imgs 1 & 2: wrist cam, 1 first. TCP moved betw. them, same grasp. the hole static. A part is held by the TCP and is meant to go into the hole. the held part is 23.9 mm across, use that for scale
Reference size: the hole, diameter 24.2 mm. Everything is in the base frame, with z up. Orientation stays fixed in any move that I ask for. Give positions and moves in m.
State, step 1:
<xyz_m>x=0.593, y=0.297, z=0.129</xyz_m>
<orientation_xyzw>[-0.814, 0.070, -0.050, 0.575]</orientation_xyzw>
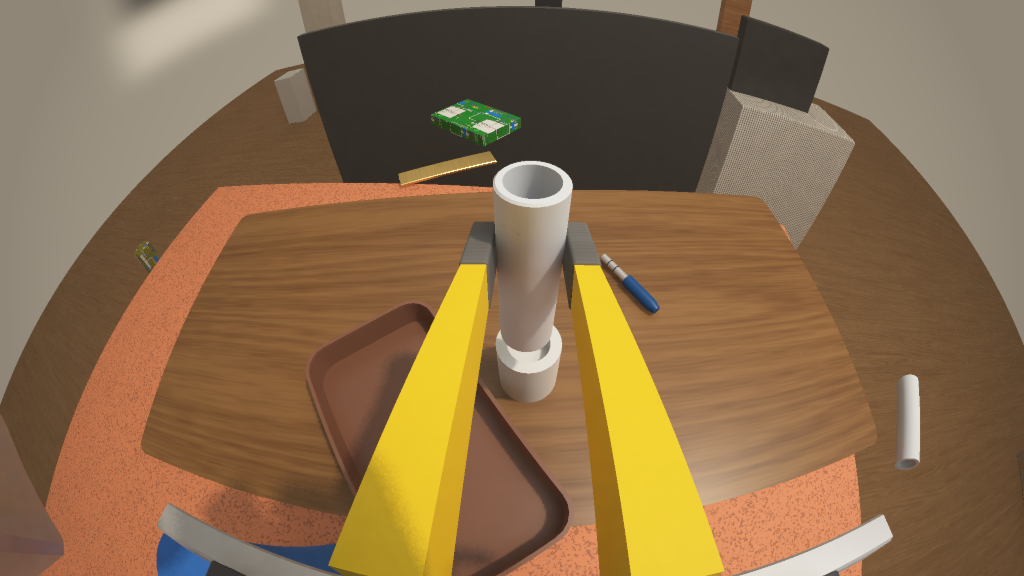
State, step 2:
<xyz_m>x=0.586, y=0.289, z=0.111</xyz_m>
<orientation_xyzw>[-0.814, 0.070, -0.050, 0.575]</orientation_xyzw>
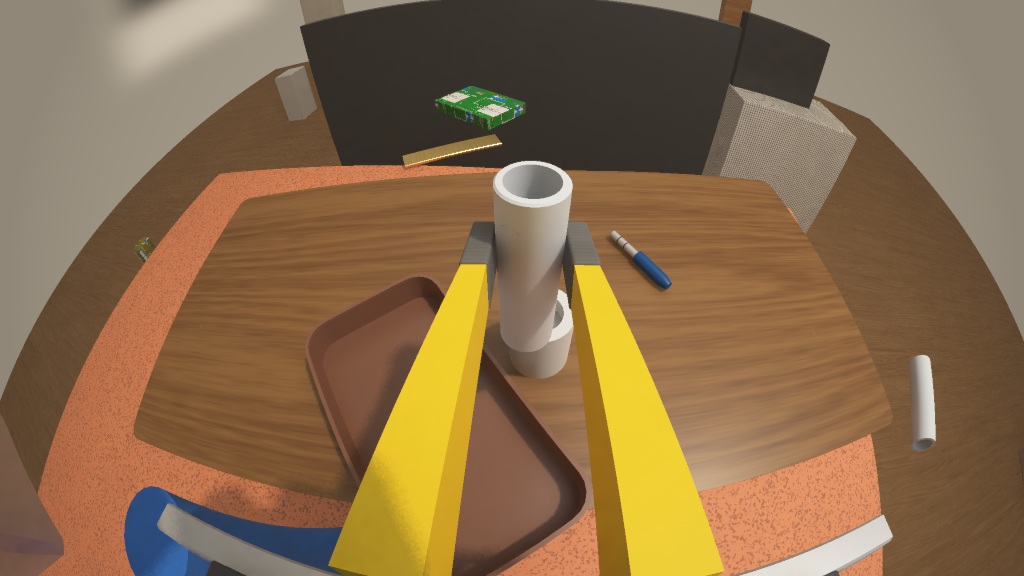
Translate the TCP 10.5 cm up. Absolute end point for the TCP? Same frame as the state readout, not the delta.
x=0.586, y=0.289, z=0.216

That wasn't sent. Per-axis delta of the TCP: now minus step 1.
x=-0.007, y=-0.008, z=-0.018
